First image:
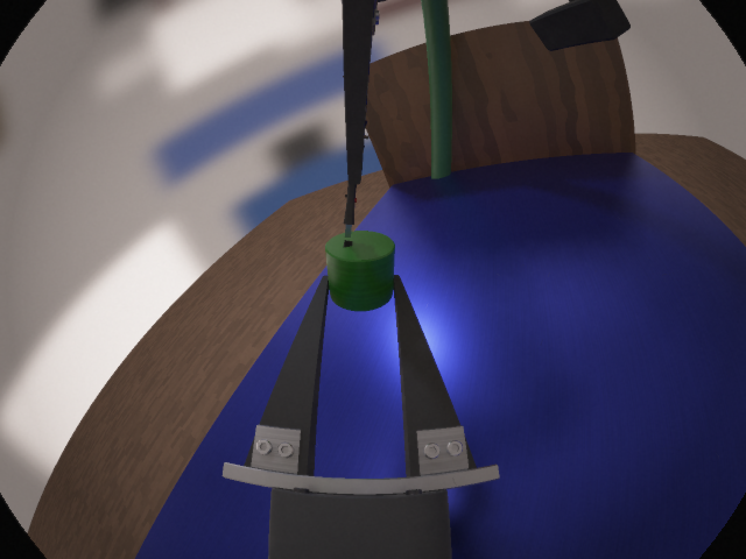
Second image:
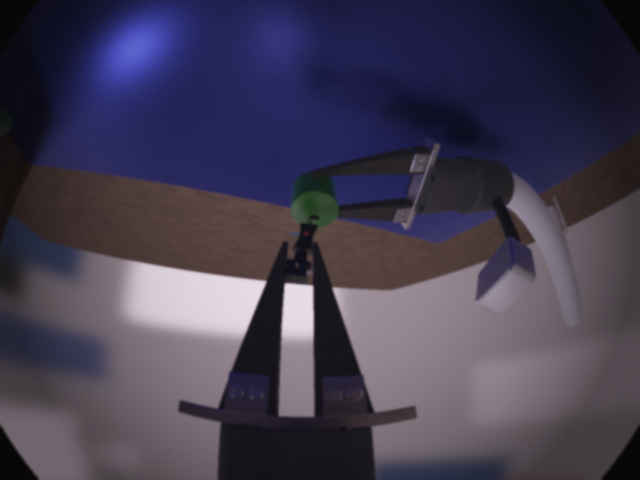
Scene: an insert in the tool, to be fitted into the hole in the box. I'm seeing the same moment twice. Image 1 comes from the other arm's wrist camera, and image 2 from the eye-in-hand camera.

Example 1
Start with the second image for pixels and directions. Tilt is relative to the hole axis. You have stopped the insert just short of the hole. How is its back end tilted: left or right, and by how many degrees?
Left, 9°
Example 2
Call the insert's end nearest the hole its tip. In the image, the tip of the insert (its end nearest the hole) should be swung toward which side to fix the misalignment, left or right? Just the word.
left
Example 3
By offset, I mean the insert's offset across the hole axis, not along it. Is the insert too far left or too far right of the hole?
left
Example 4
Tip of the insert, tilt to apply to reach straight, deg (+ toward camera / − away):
7°
